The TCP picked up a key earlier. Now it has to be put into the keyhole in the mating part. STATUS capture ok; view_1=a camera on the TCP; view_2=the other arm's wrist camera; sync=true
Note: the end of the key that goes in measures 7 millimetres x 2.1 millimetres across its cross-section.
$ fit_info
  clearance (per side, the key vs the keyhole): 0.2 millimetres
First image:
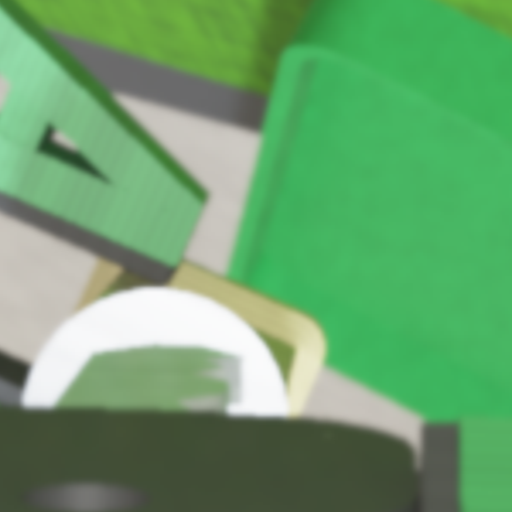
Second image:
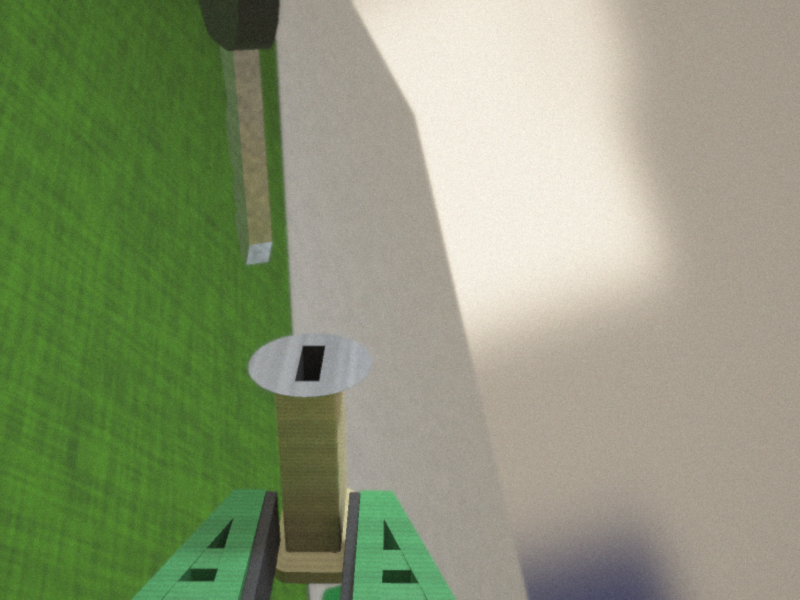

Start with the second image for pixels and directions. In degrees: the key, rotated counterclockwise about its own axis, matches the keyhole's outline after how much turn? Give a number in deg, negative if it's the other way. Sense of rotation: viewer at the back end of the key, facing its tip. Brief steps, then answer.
Across its tip, its midline runs from [244, 260] to [265, 257]
Matched to the keyhole, that would run from [244, 259] to [265, 259]
So it's rolled about 22° counterclockwise
=> -22

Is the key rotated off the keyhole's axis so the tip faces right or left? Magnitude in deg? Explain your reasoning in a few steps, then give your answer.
Tip at [254, 259]
20 mm back along its center line: [237, 47]
If it were straight, that would be at [238, 47]
The difference has a component of 1.1 px left
At about 11.7 px/mm, that's 1.1 / 11.7 = 0.1 mm
Its back end leans asin(0.1 / 20) = 0° that way
=> 0 degrees

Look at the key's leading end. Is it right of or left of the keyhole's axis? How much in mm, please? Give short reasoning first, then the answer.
Tip at [254, 259], keyhole at [310, 363]
Gap along the axis ≈ 11.9 mm
Pushed straight in, it lands at [262, 362]
Its miss has a component of 47.7 px left
Scale that way ≈ 9.57 px/mm
Offset = 47.7 / 9.57 = 5.0 mm
=> left, 5.0 mm
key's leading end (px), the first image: [177, 367]
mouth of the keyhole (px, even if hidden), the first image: [154, 425]
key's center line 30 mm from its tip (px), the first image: [107, 505]
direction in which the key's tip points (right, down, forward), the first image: [0.00, 0.11, 0.99]
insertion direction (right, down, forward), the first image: [0.00, 0.10, 0.99]
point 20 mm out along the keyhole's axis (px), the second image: [302, 180]
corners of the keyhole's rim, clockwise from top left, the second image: [302, 345], [325, 345], [319, 382], [294, 381]
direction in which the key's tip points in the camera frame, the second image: [-0.01, 0.89, 0.45]
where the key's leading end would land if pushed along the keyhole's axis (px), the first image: [196, 329]

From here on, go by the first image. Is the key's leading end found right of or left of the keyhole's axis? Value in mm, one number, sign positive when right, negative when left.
2.0

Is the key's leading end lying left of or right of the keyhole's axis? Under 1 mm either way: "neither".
right

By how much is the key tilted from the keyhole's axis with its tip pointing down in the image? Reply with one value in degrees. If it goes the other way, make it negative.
0
